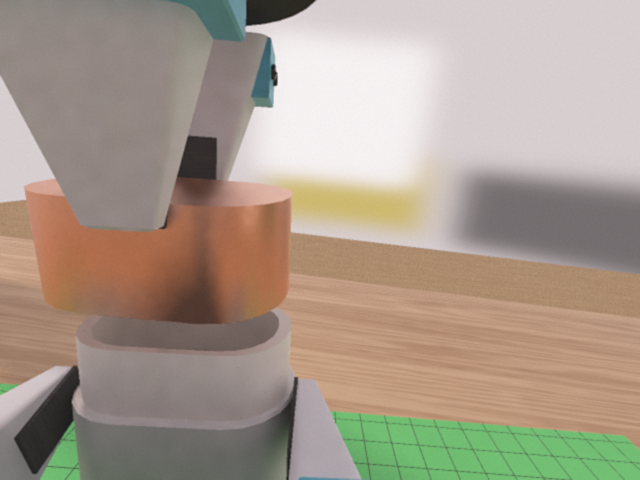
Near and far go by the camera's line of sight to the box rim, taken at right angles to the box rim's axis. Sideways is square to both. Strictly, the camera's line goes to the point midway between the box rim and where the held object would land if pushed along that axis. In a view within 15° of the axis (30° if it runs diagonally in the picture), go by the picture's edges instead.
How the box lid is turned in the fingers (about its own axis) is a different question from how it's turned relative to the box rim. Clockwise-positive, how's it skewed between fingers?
+7°
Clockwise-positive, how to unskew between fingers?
-7°
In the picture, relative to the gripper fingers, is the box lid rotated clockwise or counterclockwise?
It's rotated clockwise.
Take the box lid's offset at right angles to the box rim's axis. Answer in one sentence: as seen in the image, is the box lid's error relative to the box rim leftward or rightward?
Its error is leftward.
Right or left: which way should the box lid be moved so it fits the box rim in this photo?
right
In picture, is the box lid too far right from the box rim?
No
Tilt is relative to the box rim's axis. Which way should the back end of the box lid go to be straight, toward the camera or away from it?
Away from the camera, by 4°.
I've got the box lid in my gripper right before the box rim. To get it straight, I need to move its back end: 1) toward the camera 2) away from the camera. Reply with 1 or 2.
2
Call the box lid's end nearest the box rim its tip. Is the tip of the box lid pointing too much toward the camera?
No
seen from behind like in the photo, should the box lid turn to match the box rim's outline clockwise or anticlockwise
anticlockwise
